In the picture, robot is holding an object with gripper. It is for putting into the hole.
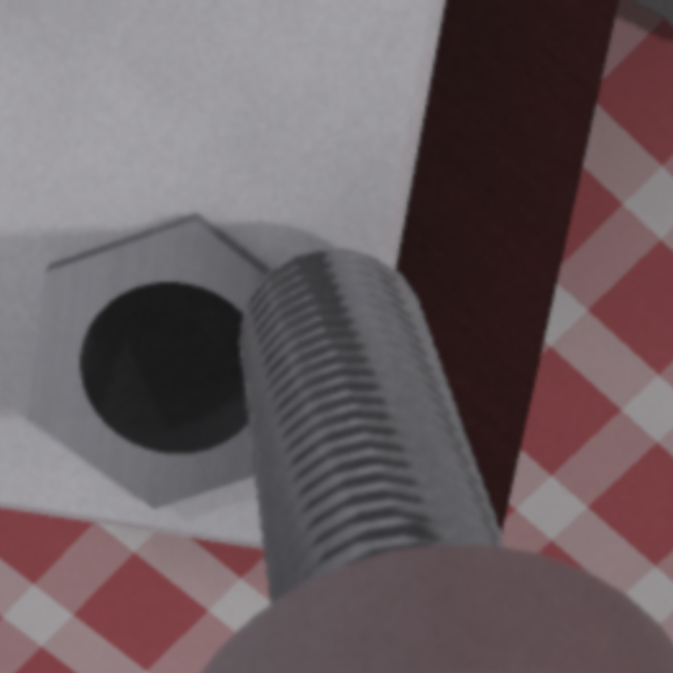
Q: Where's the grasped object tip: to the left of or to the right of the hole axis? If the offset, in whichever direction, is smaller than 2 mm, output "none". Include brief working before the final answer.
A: Leading end at (330, 331), hole at (173, 369)
Gap along the axis ≈ 5.9 mm
Pushed straight in, it lands at (333, 311)
Its miss has a component of 143.3 px right
Scale that way ≈ 9.05 px/mm
Offset = 143.3 / 9.05 = 15.8 mm
=> Right

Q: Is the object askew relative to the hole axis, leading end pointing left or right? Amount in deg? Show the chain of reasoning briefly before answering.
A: Leading end at (330, 331)
50 mm back along its center line: (381, 544)
If it were straight, that would be at (304, 544)
The difference has a component of 74.7 px right
At about 11.81 px/mm, that's 74.7 / 11.81 = 6.3 mm
Its back end leans asin(6.3 / 50) = 7° that way, so its leading end points left
=> Left, 7°

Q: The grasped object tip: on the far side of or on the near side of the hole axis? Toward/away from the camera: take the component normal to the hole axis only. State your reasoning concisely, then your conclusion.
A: Leading end at (330, 331), hole at (173, 369)
Gap along the axis ≈ 5.9 mm
Pushed straight in, it lands at (333, 311)
Its miss has a component of 91.0 px to the near side
Scale that way ≈ 8.35 px/mm
Offset = 91.0 / 8.35 = 10.9 mm
=> Near side
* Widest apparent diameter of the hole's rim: 189 px
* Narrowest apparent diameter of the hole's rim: 171 px
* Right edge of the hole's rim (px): (265, 389)
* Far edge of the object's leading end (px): (313, 406)
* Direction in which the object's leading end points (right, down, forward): [-0.14, -0.40, 0.91]
